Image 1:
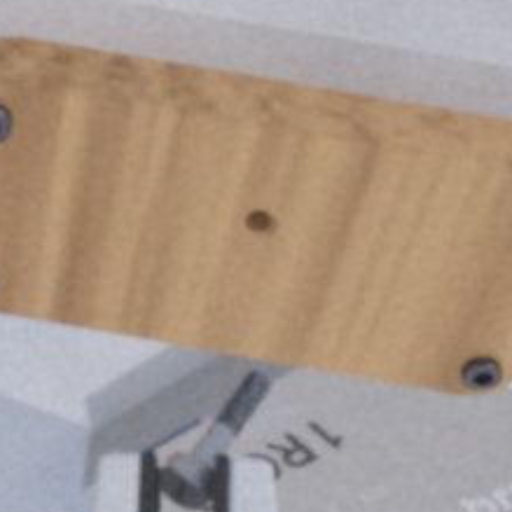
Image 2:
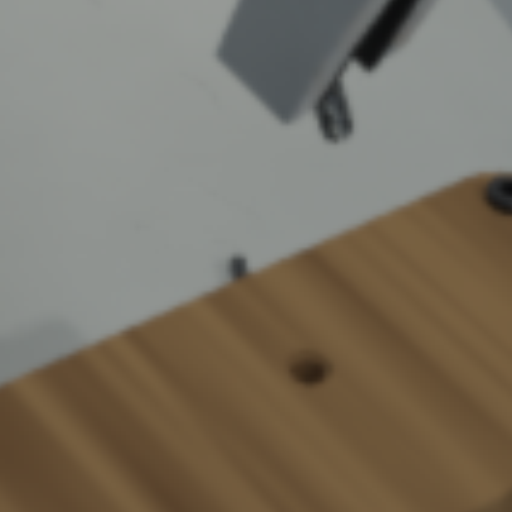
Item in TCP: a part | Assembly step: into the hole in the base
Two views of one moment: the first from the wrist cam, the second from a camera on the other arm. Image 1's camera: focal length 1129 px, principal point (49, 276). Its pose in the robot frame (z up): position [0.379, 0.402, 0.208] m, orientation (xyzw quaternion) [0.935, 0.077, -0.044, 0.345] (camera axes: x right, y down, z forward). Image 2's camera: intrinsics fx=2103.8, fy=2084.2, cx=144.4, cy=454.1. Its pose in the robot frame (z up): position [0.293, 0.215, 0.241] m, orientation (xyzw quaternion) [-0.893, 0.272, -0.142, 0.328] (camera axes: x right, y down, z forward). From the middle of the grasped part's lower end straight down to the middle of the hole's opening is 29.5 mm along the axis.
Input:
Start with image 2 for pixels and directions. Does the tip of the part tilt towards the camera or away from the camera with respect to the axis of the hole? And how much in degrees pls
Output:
Away, 25°

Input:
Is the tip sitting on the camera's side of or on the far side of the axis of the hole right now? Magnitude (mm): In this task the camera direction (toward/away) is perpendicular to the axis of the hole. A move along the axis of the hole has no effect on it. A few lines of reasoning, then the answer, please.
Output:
Image 2: tip at (337, 128), hole at (308, 367)
Image 1: tip at (260, 379), hole at (258, 224)
Let g be the gap along the axis, d the offset away from image 2's camera, and s the offset to the right in image 2
s ≈ -1.5 mm
In image 2 it looks 21.5 mm out along the axis: 0.71 g + 0.71 d = 21.5
In image 1 it looks 16.3 mm out along the axis: 0.6 g - 0.4 d + 0.69 s = 16.3
Solving: g = 29.4 mm, d = 0.8 mm
Answer: Far side, 0.8 mm

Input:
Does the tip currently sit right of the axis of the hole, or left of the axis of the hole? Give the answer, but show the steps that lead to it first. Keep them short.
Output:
Tip at (337, 128), hole at (308, 367)
Gap along the axis ≈ 29.5 mm
Pushed straight in, it lands at (294, 358)
Its miss has a component of 15.5 px left
Scale that way ≈ 10.12 px/mm
Offset = 15.5 / 10.12 = 1.5 mm
Answer: Left

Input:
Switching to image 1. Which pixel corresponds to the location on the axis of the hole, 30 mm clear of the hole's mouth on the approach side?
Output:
(260, 395)

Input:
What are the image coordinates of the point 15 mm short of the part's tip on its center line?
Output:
(189, 478)

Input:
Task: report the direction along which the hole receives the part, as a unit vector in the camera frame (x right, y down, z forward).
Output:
[0.13, -0.64, 0.76]

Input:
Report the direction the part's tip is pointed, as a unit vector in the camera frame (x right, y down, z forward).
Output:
[0.57, -0.59, 0.58]

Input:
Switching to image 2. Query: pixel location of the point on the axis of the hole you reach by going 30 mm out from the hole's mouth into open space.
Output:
(354, 133)

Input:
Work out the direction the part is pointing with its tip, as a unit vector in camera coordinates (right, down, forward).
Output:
[0.22, 0.33, 0.92]

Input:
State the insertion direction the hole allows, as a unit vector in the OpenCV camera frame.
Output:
[-0.07, 0.66, 0.74]

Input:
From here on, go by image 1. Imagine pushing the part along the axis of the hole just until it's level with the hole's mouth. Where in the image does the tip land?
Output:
(258, 213)

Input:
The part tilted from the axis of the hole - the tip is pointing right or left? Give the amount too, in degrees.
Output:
Right, 27°
